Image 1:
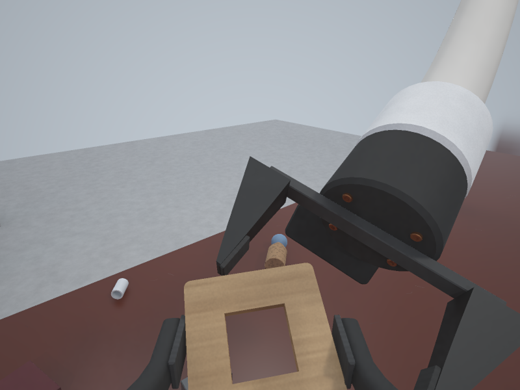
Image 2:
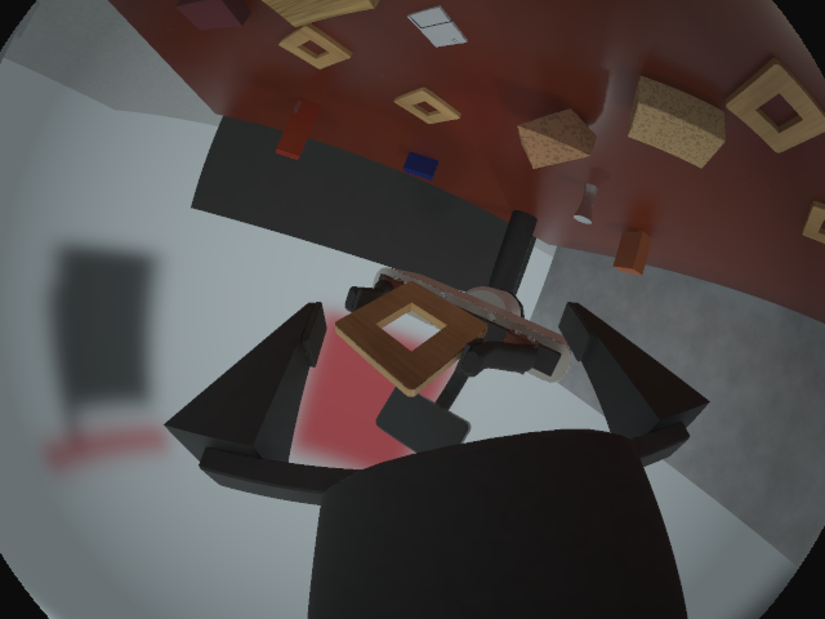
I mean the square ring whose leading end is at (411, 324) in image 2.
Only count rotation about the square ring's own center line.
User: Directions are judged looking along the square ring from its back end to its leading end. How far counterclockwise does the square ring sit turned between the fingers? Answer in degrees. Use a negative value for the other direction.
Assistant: 9
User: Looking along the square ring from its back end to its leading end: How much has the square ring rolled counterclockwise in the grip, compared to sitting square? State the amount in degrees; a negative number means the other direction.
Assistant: 9
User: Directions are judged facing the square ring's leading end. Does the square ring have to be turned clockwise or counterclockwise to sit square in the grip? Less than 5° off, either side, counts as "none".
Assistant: counterclockwise
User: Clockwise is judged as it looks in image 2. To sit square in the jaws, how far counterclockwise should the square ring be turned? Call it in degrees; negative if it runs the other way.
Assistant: 9
